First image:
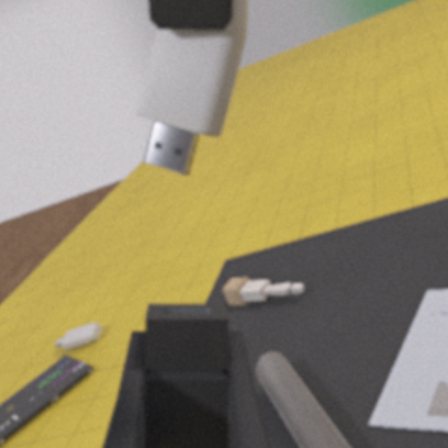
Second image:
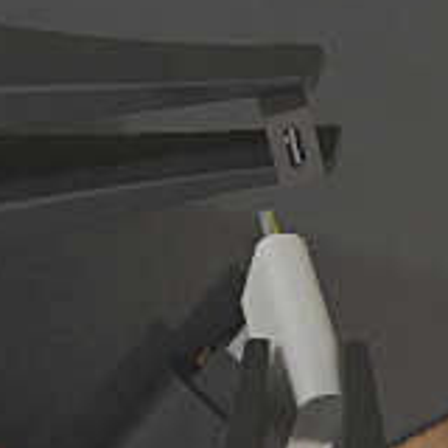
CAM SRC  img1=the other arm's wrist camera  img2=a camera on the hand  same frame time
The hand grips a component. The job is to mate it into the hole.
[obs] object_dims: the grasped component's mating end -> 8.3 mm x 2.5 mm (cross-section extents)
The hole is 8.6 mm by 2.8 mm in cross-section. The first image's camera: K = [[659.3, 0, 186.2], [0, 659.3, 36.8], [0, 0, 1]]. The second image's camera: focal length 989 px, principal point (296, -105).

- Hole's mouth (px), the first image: (186, 310)
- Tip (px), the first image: (165, 169)
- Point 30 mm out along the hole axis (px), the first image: (186, 133)
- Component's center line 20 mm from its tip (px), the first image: (197, 49)
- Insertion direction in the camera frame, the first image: [0.00, 1.00, -0.07]
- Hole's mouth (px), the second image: (295, 148)
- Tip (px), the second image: (261, 230)
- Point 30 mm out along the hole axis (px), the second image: (328, 256)
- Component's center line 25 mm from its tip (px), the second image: (305, 390)
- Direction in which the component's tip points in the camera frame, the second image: [-0.24, -0.48, 0.85]
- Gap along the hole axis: 2.49 cm
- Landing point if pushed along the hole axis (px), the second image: (243, 143)
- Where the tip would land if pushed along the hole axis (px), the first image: (165, 328)
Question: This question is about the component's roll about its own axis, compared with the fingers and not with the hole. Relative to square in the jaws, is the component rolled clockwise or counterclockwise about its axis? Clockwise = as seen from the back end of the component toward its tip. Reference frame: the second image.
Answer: Clockwise
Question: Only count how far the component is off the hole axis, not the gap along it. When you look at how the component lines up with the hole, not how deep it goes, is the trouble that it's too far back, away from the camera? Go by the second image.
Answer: No
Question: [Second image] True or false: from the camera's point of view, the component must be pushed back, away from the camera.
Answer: True
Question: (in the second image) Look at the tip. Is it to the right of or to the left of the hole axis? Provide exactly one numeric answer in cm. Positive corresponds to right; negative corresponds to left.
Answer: -0.80
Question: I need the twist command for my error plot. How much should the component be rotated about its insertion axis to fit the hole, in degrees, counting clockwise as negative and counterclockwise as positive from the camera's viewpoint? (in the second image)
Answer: 22°
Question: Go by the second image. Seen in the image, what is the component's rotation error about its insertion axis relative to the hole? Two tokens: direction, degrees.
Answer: clockwise 22
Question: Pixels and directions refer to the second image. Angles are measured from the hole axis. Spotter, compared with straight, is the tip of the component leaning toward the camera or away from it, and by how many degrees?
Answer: Toward the camera, 15°
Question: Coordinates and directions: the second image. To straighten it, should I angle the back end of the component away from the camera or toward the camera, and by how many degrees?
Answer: Toward the camera, 15 degrees
